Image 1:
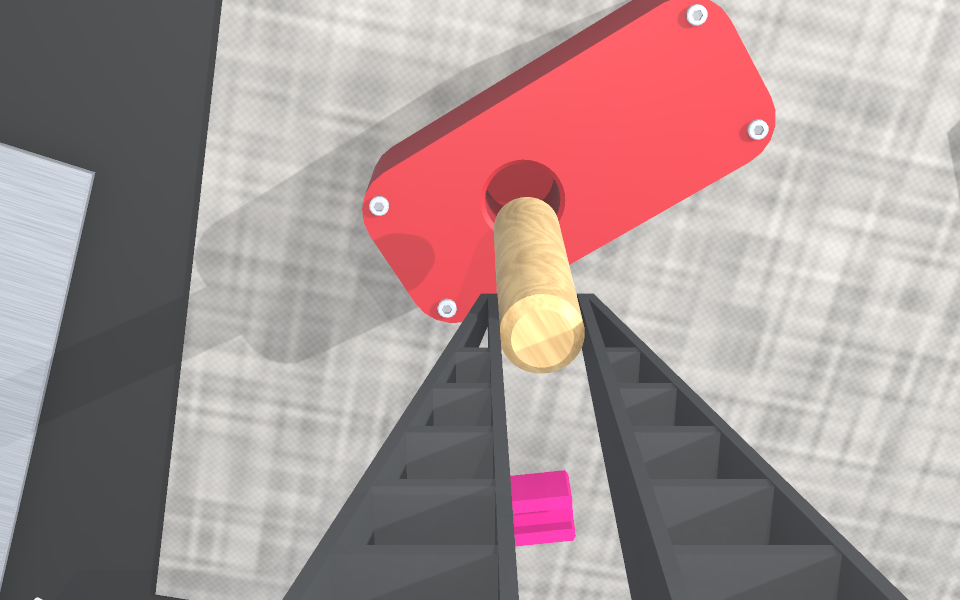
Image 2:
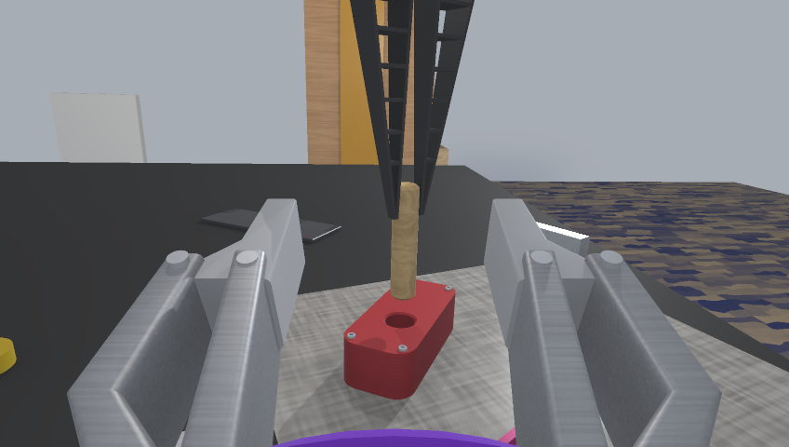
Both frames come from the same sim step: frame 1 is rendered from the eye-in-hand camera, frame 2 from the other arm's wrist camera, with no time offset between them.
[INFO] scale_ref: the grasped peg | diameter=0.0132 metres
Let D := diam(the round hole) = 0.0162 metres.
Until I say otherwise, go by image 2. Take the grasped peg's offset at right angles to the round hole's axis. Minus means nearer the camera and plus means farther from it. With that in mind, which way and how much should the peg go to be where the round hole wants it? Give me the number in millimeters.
+1 mm
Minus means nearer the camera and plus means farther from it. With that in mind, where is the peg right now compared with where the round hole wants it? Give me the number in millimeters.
-1 mm
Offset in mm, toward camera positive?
1 mm
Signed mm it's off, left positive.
-1 mm
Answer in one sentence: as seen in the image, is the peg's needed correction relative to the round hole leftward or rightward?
Its needed correction is leftward.
